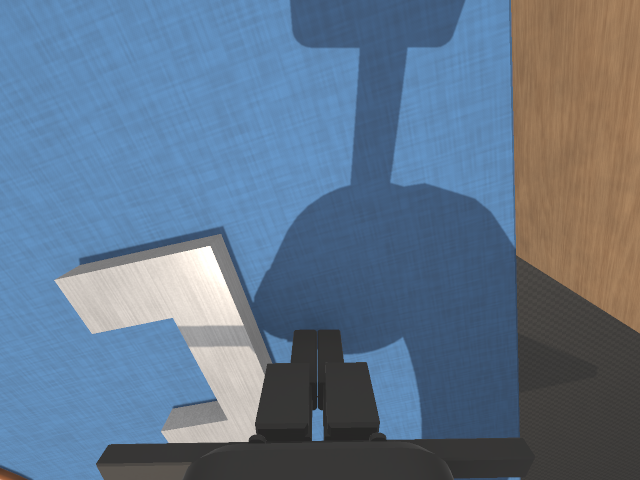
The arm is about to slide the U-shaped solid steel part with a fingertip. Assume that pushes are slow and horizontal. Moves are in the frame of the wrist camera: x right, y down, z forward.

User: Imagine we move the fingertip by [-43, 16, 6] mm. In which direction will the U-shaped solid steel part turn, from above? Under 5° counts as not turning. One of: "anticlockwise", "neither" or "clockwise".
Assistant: clockwise

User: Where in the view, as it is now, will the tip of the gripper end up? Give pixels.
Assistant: [232, 370]

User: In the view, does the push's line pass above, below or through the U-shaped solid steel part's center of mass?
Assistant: Below it
